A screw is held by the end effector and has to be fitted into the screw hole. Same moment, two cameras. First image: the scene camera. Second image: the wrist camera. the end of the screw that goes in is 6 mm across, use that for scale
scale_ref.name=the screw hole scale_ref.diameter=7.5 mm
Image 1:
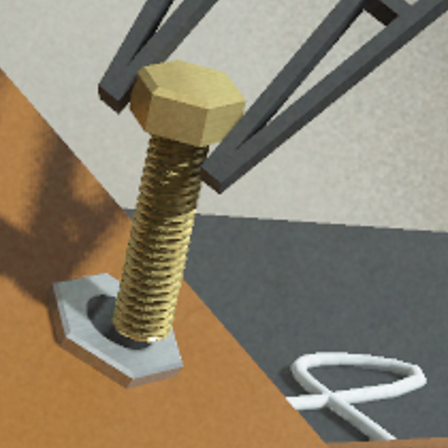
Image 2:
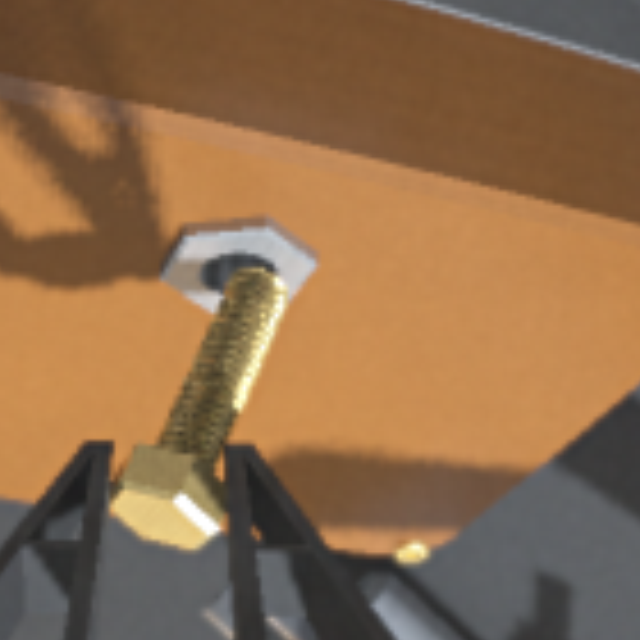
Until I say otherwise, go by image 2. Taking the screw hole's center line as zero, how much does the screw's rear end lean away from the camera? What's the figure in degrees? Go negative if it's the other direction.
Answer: -3
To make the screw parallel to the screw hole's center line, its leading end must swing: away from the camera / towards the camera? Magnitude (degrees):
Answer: 3 degrees towards
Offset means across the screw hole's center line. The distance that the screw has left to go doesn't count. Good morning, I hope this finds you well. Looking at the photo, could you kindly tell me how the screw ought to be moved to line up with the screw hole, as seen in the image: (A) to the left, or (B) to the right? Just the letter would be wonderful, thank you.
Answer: A
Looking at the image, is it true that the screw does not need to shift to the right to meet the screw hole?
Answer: Yes
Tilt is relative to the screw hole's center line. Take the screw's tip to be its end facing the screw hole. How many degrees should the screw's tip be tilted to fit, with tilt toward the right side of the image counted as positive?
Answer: -20°
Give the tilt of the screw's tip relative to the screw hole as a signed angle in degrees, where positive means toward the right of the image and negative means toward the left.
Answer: +20°
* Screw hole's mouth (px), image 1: (120, 322)
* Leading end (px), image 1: (141, 328)
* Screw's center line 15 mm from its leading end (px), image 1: (169, 191)
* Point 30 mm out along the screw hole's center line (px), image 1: (269, 96)
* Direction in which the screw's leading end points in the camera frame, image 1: [-0.21, 0.86, 0.46]
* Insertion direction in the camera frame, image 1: [-0.50, 0.68, 0.54]
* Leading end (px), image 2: (260, 286)
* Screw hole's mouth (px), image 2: (238, 274)
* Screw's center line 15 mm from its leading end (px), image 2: (205, 412)
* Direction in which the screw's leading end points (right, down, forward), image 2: [0.36, -0.77, 0.53]
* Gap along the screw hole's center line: 0.11 cm
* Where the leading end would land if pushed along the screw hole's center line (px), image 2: (260, 276)
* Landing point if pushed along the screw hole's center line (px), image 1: (135, 336)
